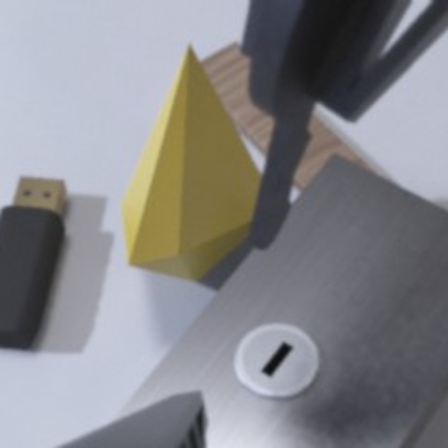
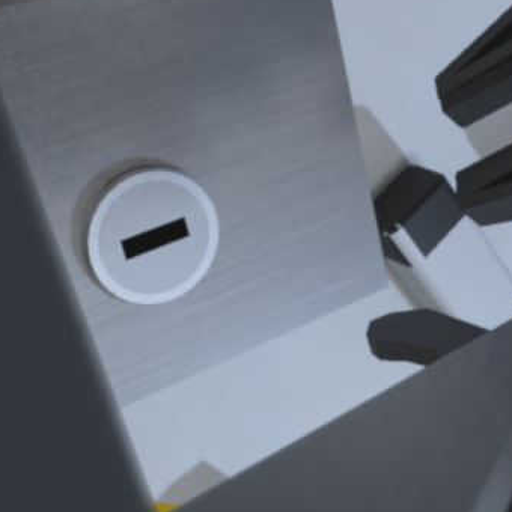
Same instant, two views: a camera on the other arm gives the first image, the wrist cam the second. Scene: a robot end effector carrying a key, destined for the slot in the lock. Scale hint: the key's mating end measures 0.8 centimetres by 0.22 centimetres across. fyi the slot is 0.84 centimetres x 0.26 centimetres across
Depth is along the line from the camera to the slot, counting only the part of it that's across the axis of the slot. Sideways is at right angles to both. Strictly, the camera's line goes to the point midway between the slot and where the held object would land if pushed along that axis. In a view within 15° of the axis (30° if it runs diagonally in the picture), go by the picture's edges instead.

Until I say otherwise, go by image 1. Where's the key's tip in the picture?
(264, 241)

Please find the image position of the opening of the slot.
(277, 359)

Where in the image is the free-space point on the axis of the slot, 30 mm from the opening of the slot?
(279, 271)

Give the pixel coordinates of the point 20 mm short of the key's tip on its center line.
(290, 143)

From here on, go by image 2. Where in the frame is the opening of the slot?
(155, 238)

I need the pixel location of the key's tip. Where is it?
(382, 326)

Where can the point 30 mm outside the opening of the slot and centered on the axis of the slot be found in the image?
(291, 306)

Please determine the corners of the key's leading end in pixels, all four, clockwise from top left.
(369, 321), (390, 312), (395, 331), (375, 340)

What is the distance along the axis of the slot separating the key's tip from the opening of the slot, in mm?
41.5 mm

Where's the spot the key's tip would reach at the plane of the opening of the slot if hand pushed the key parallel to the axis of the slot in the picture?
(183, 230)

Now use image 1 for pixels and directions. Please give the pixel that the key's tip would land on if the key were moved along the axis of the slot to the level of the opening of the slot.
(265, 371)

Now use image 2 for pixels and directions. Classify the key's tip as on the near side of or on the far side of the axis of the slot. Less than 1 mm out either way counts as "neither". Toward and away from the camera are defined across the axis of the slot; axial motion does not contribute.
Far side

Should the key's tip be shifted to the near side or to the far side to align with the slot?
Near side

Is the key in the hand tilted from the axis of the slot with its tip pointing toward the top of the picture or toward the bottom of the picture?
Down

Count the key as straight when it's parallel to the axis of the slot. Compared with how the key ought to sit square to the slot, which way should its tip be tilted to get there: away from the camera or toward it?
Toward it

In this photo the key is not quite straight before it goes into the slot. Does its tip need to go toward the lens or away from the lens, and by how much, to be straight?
Toward the lens, 9°

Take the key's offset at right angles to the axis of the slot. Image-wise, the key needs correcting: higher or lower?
Lower

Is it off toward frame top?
Yes
